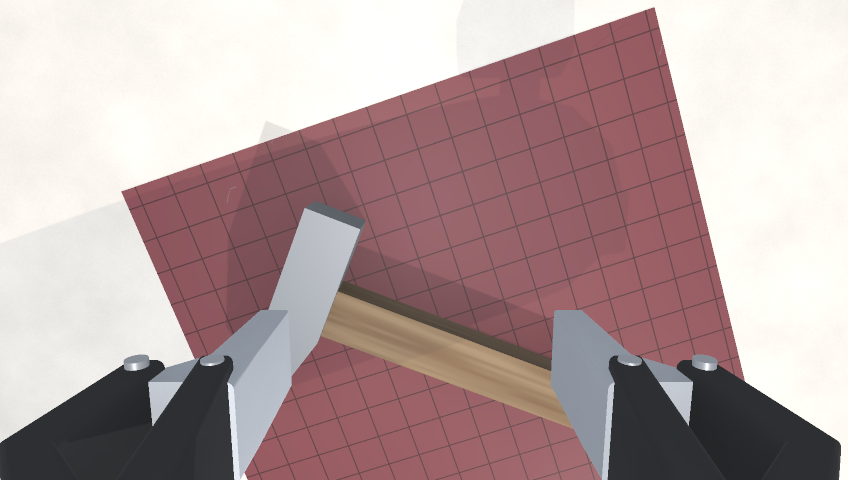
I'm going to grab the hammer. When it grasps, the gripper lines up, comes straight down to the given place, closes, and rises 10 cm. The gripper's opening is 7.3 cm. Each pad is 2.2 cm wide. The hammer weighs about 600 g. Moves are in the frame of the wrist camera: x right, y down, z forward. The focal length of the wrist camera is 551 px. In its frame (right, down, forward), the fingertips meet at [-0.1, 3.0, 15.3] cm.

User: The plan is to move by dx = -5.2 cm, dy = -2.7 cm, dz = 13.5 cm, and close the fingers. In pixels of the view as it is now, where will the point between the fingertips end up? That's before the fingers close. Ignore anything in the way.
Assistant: [322, 246]

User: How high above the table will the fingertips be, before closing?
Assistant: 0.8 cm

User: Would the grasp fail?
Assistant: No
